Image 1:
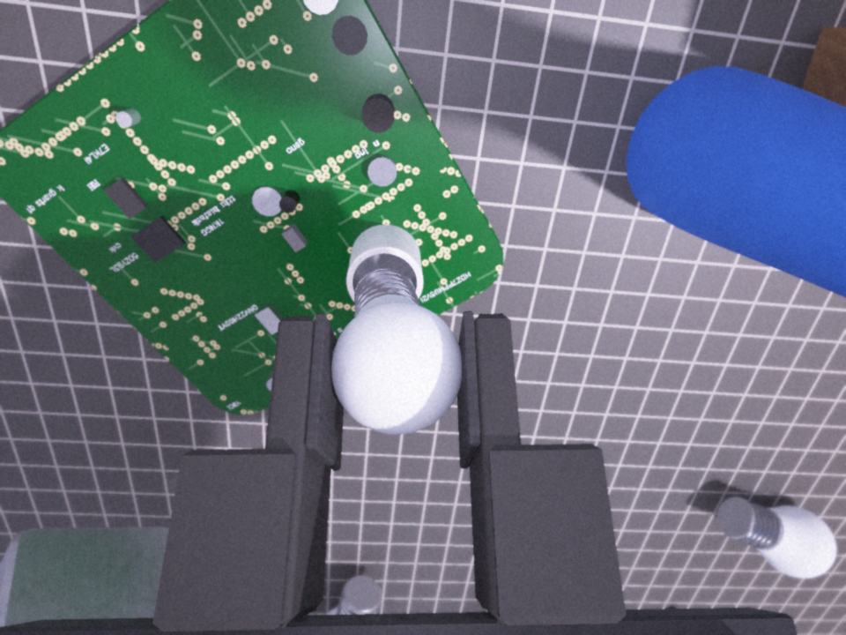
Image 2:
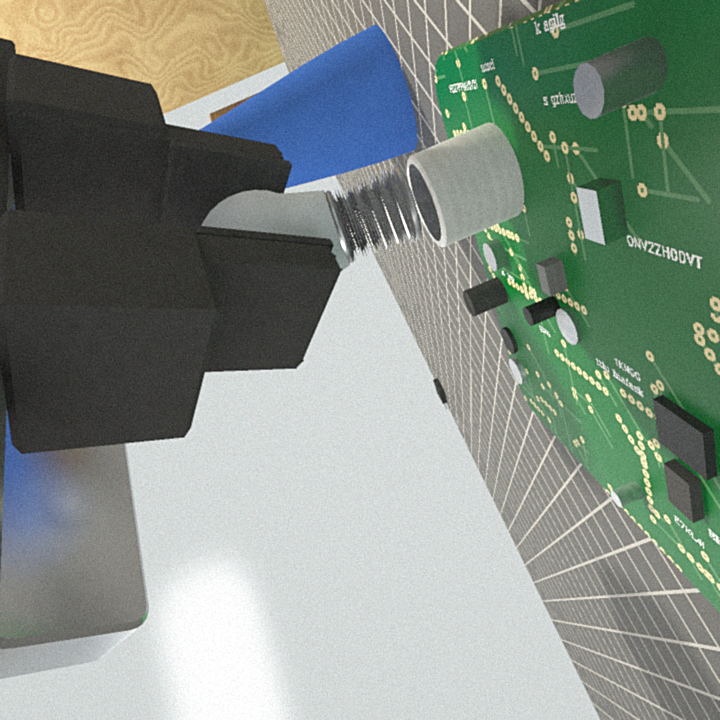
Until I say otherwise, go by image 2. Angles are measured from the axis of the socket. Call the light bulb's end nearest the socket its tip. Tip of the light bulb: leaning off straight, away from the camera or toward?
Toward

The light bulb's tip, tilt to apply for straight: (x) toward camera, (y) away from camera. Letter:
y

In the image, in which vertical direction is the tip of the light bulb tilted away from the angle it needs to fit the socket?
Down

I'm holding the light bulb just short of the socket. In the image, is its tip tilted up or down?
Down

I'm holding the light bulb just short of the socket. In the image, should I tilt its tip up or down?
Up

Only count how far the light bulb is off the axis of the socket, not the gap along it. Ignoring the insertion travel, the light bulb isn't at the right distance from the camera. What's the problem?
It's too close to the camera.

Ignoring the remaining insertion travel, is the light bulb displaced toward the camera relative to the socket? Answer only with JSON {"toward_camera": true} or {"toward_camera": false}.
{"toward_camera": true}

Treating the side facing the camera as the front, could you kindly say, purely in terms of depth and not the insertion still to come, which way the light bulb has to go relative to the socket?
Toward the back

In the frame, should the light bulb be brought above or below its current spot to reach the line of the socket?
Below

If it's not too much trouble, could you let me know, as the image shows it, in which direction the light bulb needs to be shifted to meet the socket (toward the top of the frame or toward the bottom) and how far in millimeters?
Toward the bottom of the frame, 1.2 mm
